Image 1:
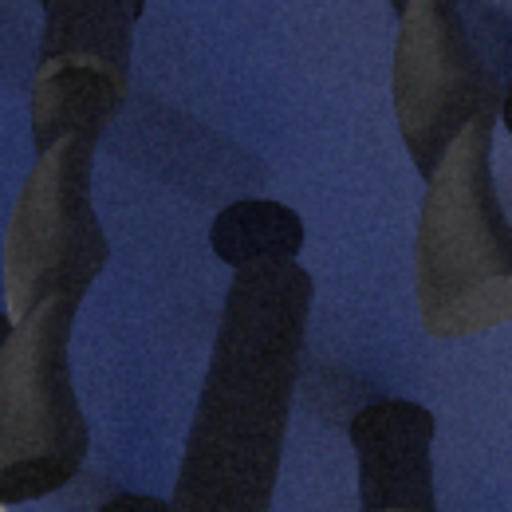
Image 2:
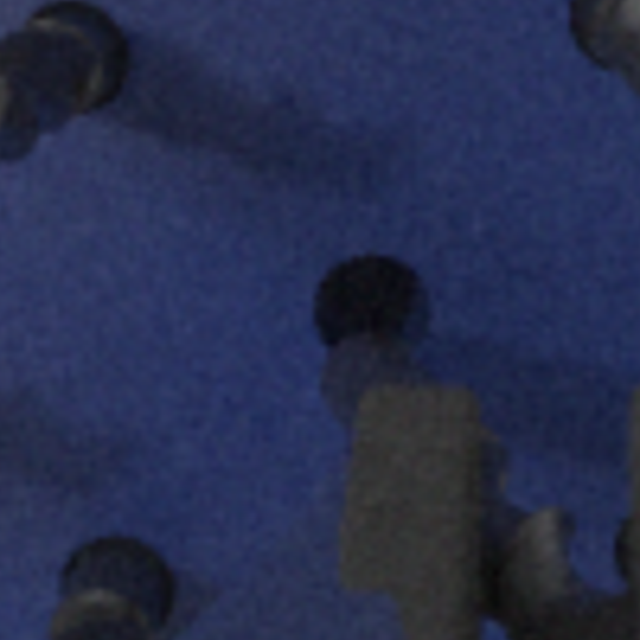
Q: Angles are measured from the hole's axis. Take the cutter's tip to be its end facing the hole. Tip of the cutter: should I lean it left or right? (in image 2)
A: Right.
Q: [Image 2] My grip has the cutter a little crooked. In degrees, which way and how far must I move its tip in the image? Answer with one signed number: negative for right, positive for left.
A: -9°
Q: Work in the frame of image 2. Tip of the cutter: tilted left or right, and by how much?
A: Left by 9°
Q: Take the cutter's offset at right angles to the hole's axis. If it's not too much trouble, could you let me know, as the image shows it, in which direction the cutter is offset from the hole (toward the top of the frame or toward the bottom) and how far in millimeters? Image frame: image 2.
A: Toward the bottom of the frame, 3.1 mm
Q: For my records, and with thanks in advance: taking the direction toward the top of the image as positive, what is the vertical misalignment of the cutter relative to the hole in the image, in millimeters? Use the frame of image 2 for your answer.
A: -3.1 mm
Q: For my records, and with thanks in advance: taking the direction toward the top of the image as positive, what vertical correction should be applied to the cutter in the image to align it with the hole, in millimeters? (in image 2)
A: +3.1 mm
